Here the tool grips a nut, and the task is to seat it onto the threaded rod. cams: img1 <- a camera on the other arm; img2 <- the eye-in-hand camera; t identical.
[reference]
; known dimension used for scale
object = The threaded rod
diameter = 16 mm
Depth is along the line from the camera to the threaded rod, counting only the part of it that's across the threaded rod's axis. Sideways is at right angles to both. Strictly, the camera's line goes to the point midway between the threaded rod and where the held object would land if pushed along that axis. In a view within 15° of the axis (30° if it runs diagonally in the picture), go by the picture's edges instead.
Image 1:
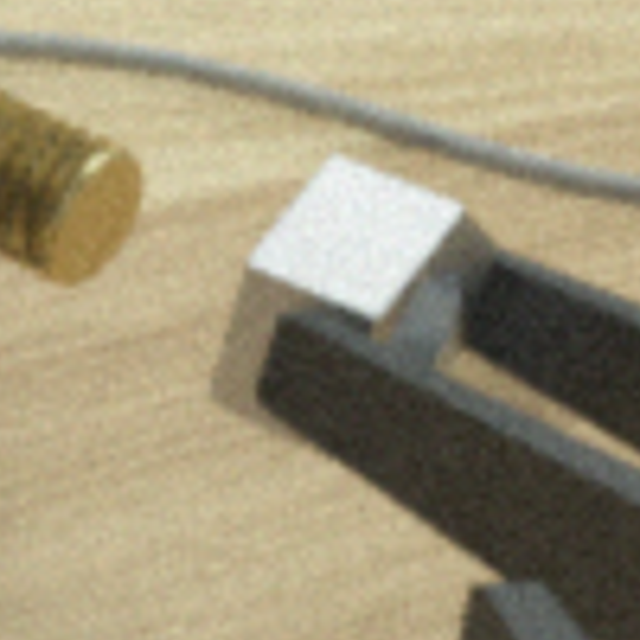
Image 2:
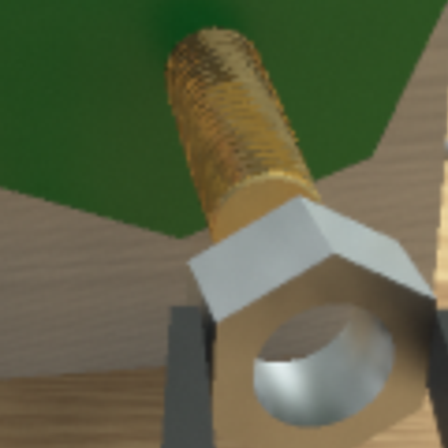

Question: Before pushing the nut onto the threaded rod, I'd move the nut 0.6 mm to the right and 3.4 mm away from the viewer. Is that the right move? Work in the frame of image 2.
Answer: No. Tilt the nut's back end 6° to the left, pivoting on its leading end. Then make that move, and push it straight on.
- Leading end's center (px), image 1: (289, 293)
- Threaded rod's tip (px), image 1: (99, 221)
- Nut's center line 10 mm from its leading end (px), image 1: (381, 332)
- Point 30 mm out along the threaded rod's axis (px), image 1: (346, 342)
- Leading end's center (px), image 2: (290, 304)
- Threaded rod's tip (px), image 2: (268, 227)
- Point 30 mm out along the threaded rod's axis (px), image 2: (313, 354)
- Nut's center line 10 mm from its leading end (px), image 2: (314, 349)
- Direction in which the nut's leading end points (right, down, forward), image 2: [-0.16, -0.54, 0.83]
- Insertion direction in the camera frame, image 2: [-0.06, -0.55, 0.83]
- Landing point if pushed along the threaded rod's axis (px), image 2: (257, 208)
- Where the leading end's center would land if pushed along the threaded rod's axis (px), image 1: (96, 199)

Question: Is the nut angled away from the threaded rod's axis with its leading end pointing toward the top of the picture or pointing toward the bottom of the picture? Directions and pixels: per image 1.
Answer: Down

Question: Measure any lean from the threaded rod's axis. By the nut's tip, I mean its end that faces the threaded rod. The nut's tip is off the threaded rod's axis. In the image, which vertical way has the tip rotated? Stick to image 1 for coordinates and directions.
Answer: Down
